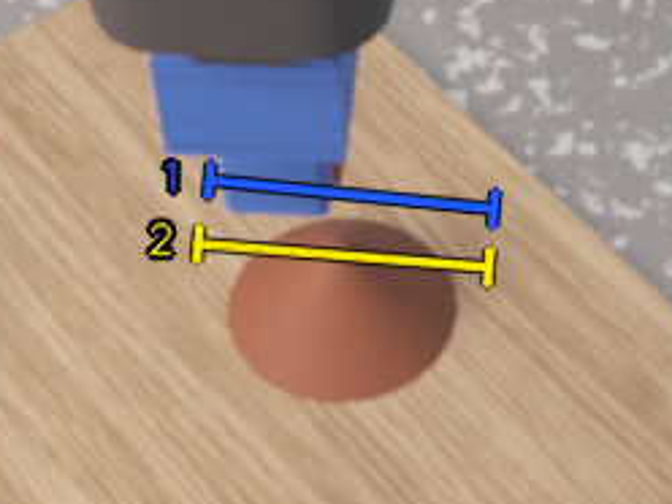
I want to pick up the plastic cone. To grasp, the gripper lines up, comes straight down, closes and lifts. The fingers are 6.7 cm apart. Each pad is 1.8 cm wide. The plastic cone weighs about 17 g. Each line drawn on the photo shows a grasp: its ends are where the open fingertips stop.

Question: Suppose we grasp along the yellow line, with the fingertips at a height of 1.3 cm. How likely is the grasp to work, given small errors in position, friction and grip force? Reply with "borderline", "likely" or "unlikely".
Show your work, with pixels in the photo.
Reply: Open fingertips: (198, 243) and (488, 267)
Way in: clear.
The fingers overlap it by 0.9 cm from their tips.
They meet a corner or a slope.
That's too steep for friction to hold.
Answer: unlikely
